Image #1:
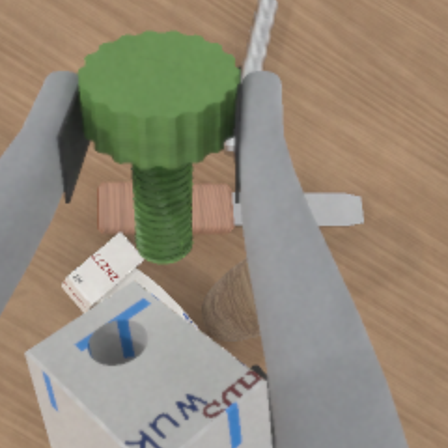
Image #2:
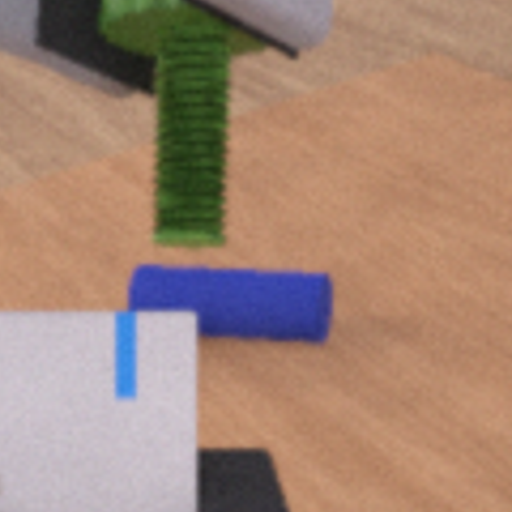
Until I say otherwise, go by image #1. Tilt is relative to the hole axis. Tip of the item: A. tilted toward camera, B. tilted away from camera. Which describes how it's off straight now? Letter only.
B
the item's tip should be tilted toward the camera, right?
yes
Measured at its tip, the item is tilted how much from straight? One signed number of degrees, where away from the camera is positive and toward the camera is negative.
+4.8°
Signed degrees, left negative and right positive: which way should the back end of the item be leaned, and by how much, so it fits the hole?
-4.8°
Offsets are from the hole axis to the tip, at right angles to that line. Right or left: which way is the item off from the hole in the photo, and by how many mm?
Right, 10.6 mm
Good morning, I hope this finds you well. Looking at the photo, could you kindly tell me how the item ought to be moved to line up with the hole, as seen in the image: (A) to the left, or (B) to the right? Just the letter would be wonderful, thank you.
A
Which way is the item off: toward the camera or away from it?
Away from the camera, 6.5 mm.
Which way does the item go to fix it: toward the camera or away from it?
Toward the camera, 6.5 mm.
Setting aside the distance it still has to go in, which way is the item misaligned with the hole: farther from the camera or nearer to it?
Farther
